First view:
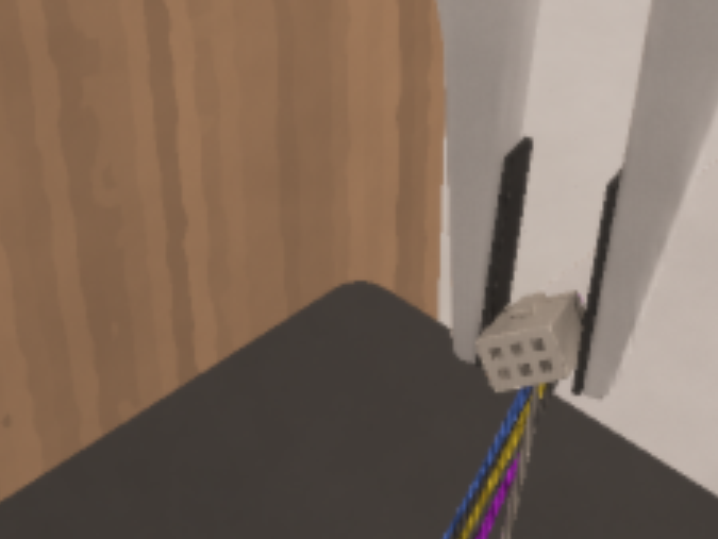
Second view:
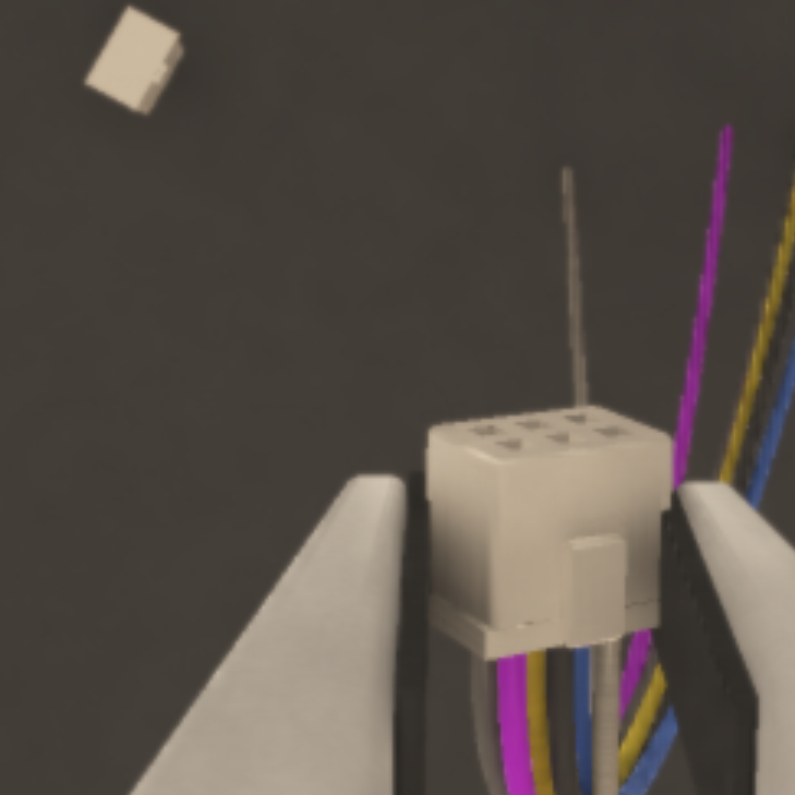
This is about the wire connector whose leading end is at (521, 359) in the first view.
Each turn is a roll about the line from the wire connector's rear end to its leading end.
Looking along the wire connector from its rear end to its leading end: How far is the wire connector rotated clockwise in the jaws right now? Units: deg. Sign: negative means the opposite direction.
29

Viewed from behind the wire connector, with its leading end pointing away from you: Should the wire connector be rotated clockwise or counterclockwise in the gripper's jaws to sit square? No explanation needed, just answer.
counterclockwise

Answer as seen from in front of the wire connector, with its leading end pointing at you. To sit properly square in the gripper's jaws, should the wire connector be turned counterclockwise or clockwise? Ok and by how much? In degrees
29° clockwise

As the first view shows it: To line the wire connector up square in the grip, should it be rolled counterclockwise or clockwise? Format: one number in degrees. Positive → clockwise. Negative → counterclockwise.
29
